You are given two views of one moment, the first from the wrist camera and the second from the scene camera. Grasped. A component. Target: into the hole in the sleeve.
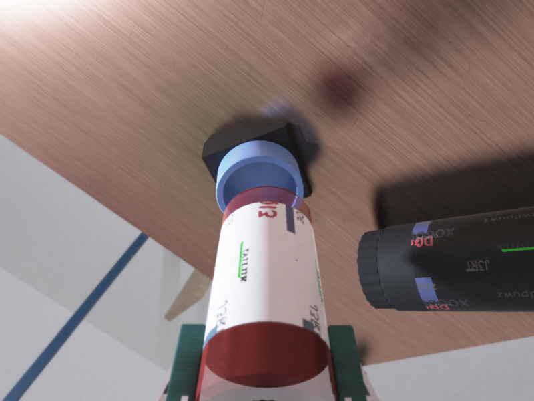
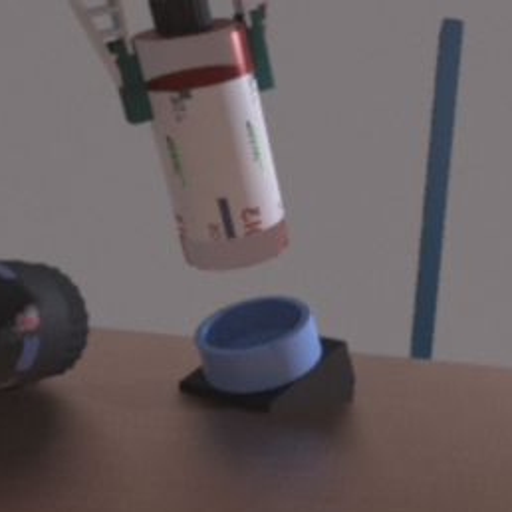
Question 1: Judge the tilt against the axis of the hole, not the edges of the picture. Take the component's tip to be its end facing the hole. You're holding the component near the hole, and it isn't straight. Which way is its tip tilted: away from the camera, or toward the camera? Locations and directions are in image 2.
toward

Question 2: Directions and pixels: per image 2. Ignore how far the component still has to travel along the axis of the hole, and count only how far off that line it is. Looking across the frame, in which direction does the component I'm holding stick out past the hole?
To the right.

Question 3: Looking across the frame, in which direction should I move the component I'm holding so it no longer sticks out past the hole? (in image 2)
To the left.

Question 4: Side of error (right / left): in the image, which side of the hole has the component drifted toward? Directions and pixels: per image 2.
Right

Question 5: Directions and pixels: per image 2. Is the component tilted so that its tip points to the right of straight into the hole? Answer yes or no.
no

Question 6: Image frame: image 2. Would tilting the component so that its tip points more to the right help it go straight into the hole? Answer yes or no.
yes

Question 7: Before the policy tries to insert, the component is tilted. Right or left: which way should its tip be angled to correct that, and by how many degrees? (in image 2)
Right, 3 degrees

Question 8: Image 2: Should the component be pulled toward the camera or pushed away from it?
pushed

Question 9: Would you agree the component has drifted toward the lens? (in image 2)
Yes

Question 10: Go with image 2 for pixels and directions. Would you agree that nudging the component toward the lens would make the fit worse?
Yes
